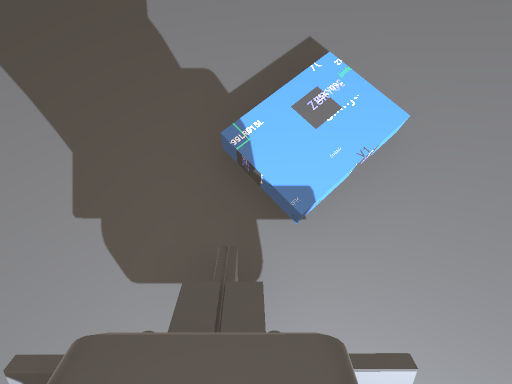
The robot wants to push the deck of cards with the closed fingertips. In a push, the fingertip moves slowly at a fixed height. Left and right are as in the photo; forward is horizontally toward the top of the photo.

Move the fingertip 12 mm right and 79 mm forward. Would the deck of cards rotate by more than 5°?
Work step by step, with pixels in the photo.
The push goes from (228, 263) to (253, 124).
In the photo, it goes mostly up.
The center of mass is at (314, 132).
The push's line passes left of the center of mass.
Pushing up, left of the center of mass, turns it clockwise.
Answer: Yes

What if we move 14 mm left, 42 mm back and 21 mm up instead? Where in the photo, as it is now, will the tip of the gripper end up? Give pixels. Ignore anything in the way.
(184, 370)

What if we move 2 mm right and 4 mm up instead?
(233, 262)

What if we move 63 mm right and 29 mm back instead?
(363, 327)
